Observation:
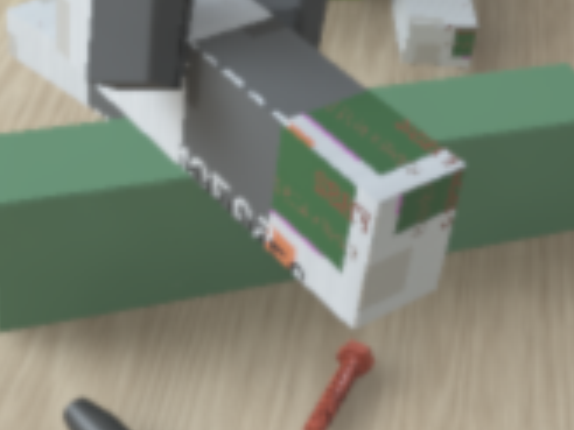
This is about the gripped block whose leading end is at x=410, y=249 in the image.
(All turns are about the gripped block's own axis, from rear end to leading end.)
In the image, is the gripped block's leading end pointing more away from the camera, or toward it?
Toward
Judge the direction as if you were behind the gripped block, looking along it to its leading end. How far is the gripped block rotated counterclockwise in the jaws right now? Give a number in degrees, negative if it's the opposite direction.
-30.8
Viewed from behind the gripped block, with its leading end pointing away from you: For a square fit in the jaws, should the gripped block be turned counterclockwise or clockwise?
Counterclockwise
